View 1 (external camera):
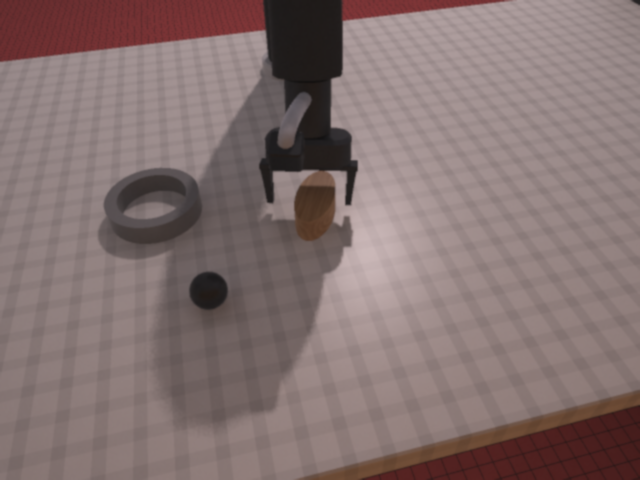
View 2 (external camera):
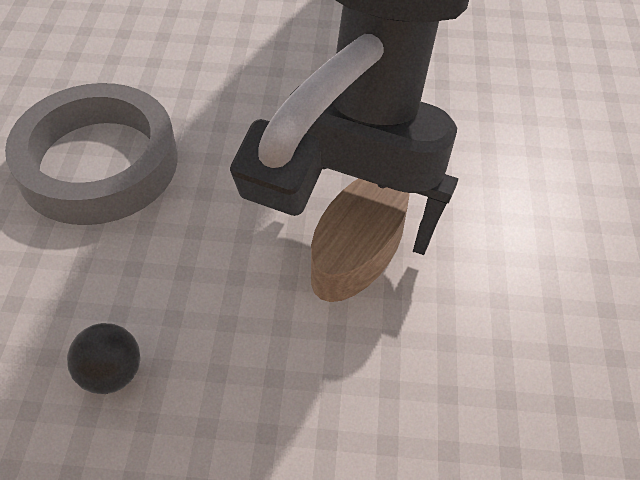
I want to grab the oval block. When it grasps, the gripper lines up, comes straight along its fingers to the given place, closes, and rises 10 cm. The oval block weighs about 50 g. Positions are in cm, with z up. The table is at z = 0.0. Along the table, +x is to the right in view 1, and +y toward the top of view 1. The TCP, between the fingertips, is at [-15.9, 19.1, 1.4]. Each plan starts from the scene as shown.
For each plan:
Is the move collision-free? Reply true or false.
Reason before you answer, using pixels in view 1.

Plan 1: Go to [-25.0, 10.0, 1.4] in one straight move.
Path of the gripper's tip: [309, 202] to [217, 263]
Height above the table: 1.4 cm to 1.4 cm
After 1.8 cm, a finger hits the oval block at [334, 194].
Answer: false

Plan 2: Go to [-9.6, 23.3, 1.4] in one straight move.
Path of the gripper's tip: [309, 202] to [363, 178]
Height above the table: 1.4 cm to 1.4 cm
After 4.0 cm, a finger hits the oval block at [303, 190].
Answer: false

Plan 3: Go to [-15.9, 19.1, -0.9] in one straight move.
Path of the gripper's tip: [309, 202] to [310, 217]
Height above the table: 1.4 cm to -0.9 cm
After 1.3 cm, a finger hits the table at [274, 207].
Answer: false
